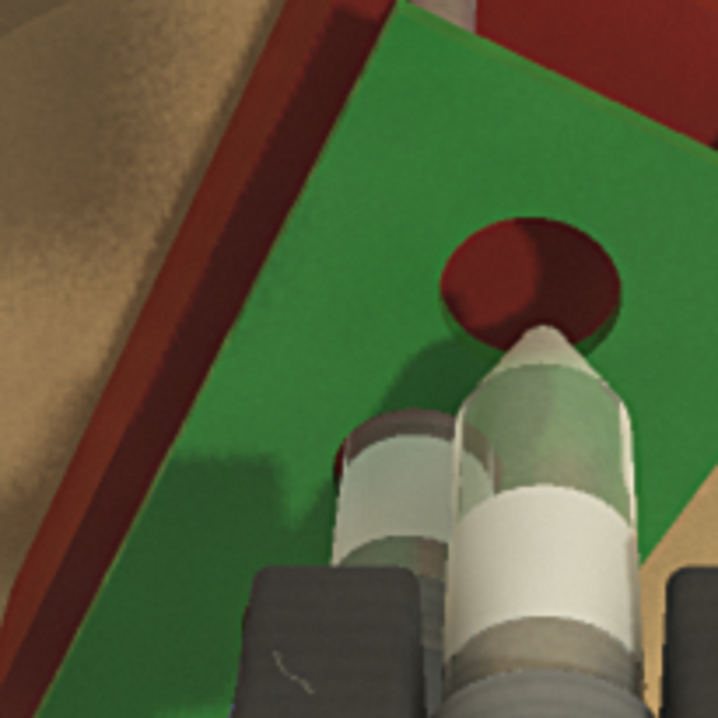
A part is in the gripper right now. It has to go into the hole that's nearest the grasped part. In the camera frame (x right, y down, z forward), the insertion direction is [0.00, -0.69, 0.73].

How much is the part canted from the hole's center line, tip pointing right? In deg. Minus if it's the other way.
0
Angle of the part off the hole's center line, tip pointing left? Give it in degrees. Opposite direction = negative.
0
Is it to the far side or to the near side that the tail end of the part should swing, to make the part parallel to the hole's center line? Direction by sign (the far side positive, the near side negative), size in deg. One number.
0
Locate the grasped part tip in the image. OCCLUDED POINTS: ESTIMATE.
[543, 343]
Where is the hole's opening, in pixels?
[530, 296]
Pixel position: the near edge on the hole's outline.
[530, 216]
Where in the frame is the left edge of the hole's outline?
[438, 296]
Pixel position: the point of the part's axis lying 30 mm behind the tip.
[543, 617]
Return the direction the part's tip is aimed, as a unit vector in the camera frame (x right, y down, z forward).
[0.00, -0.69, 0.73]
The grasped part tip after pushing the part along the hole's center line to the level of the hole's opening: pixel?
[543, 298]
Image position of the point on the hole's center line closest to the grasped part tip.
[529, 342]
